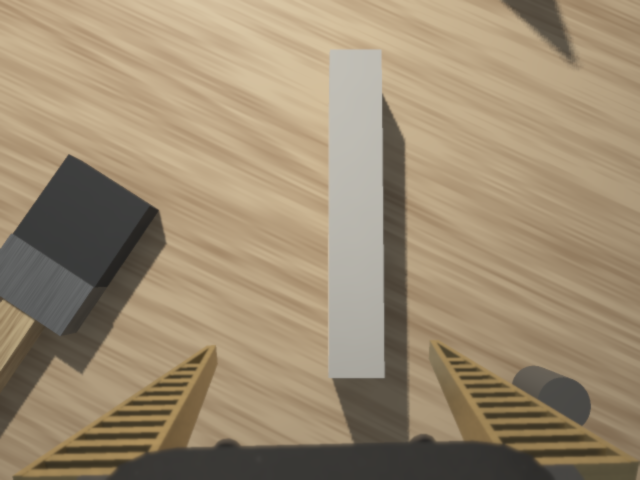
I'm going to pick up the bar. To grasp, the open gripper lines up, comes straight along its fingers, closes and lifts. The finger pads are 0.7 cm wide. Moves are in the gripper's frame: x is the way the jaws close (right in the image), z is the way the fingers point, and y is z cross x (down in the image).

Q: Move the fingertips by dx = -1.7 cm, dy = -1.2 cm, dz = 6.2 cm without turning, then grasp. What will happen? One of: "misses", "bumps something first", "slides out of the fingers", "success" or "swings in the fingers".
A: bumps something first

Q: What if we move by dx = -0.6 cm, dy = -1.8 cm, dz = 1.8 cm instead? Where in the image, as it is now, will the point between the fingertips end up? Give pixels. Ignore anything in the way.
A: [304, 282]

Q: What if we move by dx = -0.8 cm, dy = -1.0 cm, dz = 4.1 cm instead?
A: [301, 280]
